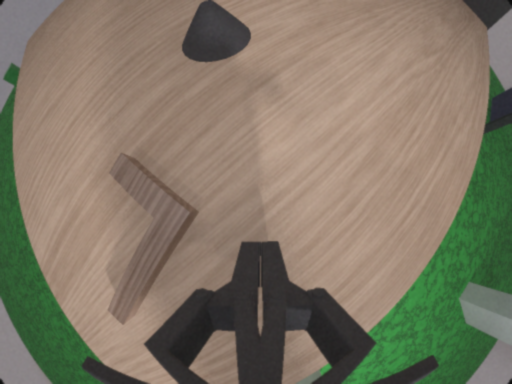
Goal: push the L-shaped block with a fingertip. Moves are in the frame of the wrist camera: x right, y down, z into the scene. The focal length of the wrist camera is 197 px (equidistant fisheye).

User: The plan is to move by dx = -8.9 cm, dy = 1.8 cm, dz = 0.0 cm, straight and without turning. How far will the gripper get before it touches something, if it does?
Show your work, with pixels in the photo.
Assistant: Path of the gripper's tip: (260, 254) to (127, 270)
Height above the table: 1.2 cm to 1.2 cm
After 4.8 cm, a finger hits the L-shaped block at (163, 254).
Answer: About 4.8 cm
